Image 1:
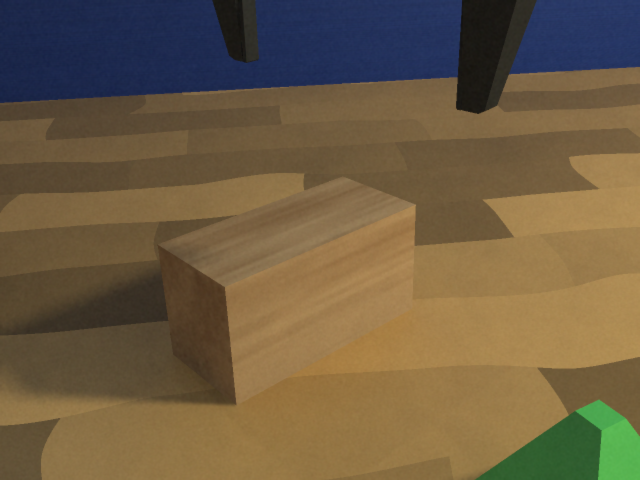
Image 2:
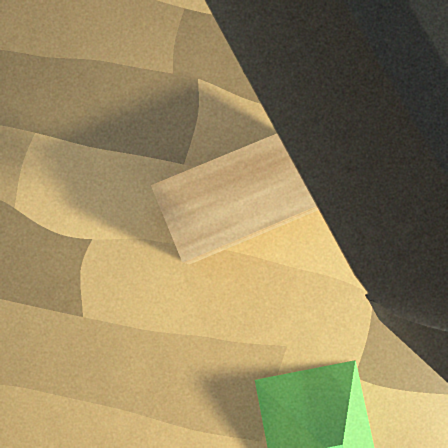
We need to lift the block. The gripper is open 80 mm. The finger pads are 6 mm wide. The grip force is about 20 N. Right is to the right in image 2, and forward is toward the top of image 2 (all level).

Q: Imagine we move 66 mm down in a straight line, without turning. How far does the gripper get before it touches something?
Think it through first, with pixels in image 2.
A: Path of the gripper's tip: (310, 178) to (282, 208)
Height above the table: 85 mm to 19 mm
Nothing is in the way.
Answer: All the way
